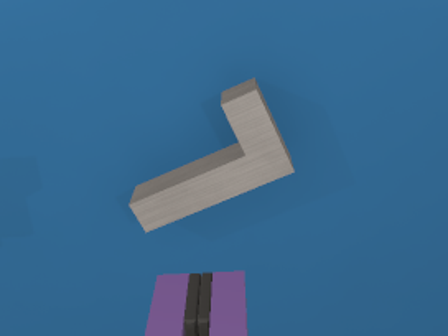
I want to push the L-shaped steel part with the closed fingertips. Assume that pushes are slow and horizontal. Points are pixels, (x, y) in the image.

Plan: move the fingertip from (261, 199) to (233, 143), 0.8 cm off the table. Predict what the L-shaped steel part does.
It slides, and turns counterclockwise by about 30° (seen from above).
